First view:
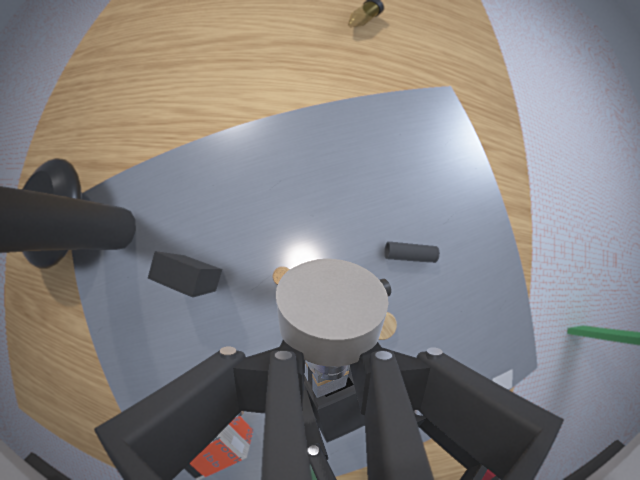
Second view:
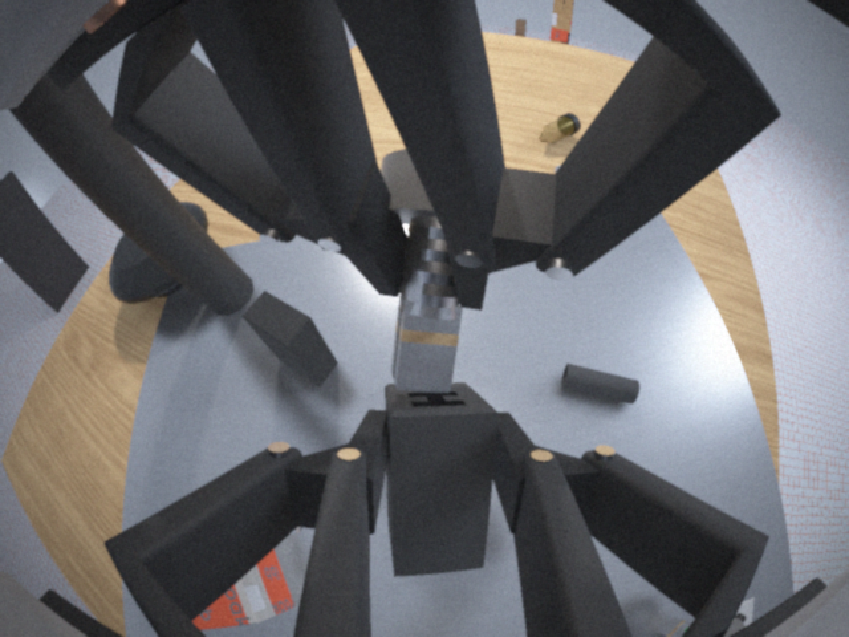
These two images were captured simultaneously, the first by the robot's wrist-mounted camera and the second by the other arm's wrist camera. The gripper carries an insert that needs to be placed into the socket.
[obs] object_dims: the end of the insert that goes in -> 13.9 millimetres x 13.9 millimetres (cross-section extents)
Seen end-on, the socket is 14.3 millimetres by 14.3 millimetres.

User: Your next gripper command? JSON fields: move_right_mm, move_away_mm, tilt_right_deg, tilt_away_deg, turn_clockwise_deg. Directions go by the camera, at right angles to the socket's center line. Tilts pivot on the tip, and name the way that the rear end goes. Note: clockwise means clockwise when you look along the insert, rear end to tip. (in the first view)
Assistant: {"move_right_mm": 4.3, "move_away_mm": 2.7, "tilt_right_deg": -7, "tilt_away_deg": 3, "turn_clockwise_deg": 2}
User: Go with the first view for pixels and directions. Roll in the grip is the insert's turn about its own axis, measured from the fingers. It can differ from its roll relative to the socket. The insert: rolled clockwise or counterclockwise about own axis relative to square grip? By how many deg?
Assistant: counterclockwise, 25°
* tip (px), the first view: (324, 380)
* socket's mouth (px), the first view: (333, 379)
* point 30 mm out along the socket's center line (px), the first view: (328, 341)
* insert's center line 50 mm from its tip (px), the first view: (331, 307)
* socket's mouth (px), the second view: (435, 398)
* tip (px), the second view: (418, 383)
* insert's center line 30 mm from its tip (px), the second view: (433, 270)
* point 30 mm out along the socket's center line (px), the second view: (437, 288)
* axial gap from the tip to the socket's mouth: 5 mm
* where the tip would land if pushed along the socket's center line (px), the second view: (418, 400)
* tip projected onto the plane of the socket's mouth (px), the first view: (325, 385)
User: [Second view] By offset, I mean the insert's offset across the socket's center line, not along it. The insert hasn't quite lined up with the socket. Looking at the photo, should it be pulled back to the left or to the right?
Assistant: It should be pulled back to the right.
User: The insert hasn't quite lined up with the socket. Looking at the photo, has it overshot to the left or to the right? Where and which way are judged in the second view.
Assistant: It has overshot to the left.
